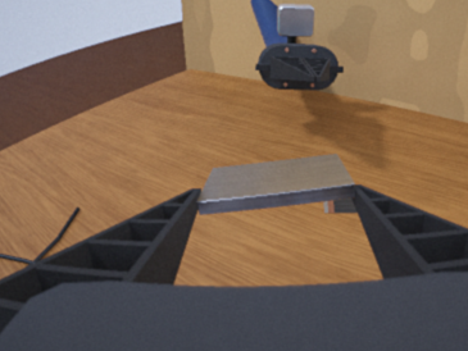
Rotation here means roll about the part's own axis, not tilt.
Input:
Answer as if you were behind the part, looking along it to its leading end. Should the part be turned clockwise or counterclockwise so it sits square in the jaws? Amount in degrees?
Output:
5° clockwise
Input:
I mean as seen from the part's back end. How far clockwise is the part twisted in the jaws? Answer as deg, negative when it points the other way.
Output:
-5
